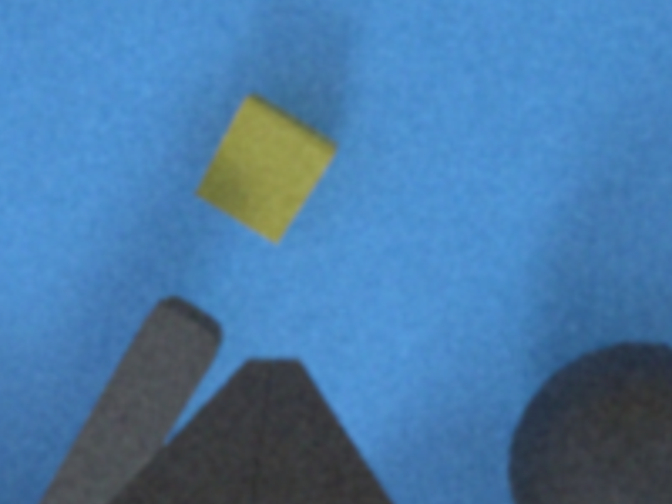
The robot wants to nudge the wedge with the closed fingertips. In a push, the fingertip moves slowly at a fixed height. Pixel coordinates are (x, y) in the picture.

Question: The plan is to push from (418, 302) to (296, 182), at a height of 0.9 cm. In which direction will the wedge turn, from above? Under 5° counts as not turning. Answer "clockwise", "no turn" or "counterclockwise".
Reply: no turn
